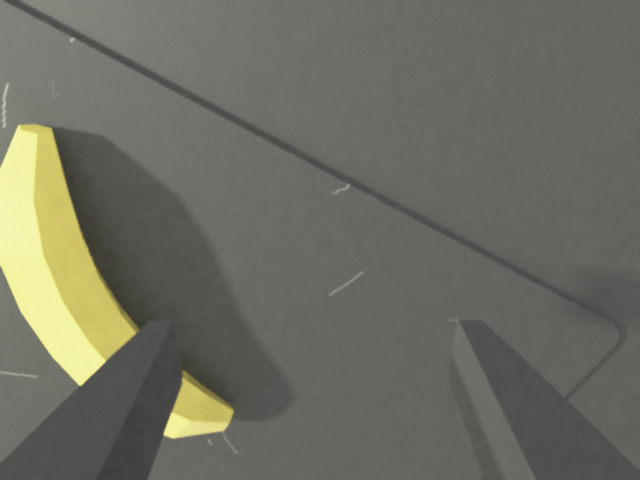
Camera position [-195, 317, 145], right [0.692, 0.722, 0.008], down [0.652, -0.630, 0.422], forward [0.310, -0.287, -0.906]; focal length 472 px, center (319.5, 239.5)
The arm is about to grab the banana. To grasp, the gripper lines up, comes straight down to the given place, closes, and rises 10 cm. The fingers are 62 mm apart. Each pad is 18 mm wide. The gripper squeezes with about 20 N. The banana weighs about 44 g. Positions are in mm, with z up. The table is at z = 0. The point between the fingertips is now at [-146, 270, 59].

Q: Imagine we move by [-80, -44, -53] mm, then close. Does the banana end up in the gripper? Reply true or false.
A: true

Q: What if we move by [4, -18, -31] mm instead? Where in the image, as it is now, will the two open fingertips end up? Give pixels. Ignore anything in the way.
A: [179, 326] and [386, 326]

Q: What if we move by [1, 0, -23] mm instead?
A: [204, 297] and [432, 297]
